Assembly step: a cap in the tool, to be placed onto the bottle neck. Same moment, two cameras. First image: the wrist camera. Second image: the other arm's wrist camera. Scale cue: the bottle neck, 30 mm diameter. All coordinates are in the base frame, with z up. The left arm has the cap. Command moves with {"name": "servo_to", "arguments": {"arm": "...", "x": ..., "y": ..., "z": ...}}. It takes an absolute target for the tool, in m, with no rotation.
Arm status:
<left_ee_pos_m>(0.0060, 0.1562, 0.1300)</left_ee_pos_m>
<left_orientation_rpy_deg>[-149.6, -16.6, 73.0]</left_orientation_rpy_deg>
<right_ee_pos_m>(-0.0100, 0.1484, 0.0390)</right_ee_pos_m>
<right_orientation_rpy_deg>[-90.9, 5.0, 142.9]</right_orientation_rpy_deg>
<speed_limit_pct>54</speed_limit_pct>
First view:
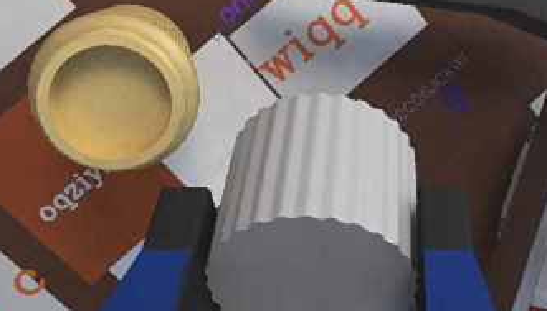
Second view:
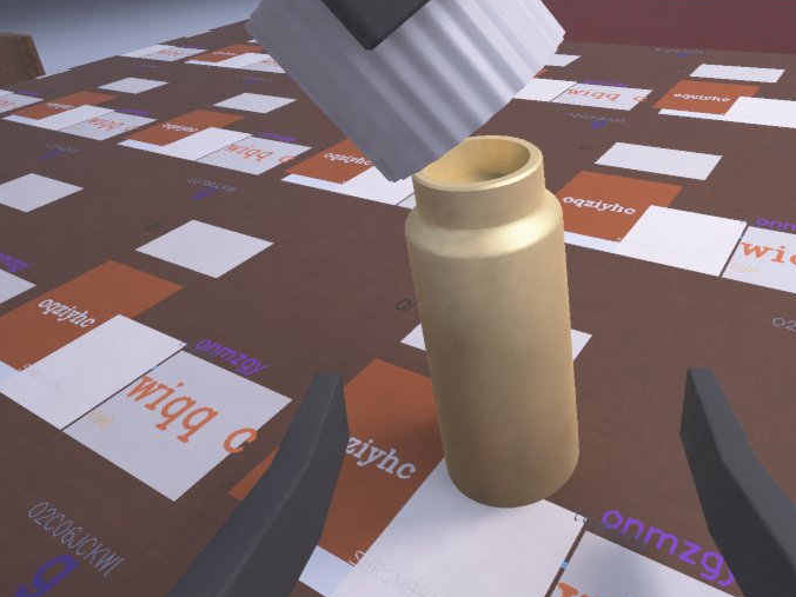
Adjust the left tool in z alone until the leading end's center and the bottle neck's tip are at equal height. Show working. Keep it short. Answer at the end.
Now at (0.0060, 0.1562, 0.1300)
Move by (0.0000, 0.0000, -0.0271)
x: 0.0060 + 0.0000 = 0.0060
y: 0.1562 + 0.0000 = 0.1562
z: 0.1300 - 0.0271 = 0.1029
Answer: {"name": "servo_to", "arguments": {"arm": "left", "x": 0.0060, "y": 0.1562, "z": 0.1029}}
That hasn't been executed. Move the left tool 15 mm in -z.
{"name": "servo_to", "arguments": {"arm": "left", "x": 0.0060, "y": 0.1562, "z": 0.1150}}
